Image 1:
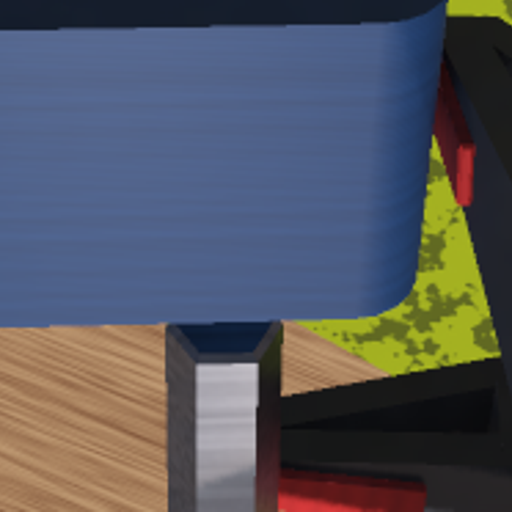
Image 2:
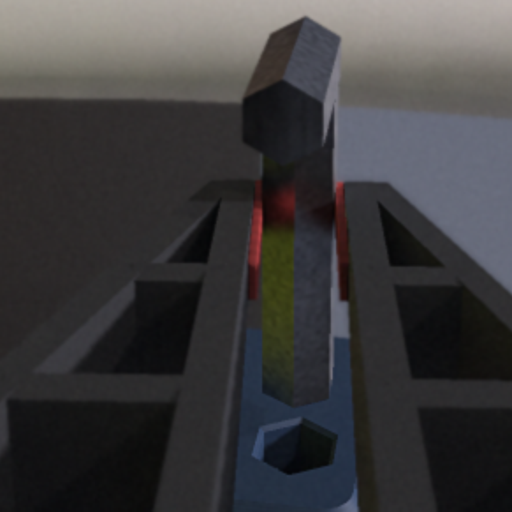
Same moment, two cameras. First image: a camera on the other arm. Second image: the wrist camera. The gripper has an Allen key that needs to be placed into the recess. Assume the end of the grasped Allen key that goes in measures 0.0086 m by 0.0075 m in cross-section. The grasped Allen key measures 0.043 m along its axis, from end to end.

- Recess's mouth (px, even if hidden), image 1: (237,244)
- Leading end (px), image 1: (224,320)
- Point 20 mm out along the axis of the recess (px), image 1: (228,440)
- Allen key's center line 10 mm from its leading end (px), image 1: (223,416)
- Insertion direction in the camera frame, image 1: [0.01, -0.86, -0.50]
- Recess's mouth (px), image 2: (295,445)
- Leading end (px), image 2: (298,387)
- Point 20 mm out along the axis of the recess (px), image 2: (296,292)
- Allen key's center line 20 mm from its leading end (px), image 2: (299,232)
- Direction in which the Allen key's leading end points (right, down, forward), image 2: [0.00, 0.93, 0.36]
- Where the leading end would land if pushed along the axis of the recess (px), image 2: (297,441)
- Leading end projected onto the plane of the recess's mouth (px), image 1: (227,245)

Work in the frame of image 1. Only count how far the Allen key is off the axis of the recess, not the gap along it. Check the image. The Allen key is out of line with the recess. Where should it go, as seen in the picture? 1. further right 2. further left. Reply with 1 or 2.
1

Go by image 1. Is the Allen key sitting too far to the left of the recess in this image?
Yes

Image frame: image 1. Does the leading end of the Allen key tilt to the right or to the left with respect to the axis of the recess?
Left

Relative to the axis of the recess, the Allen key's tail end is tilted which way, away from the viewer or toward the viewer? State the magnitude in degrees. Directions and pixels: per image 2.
1° toward

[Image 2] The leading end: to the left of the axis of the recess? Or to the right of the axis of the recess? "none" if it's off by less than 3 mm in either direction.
none
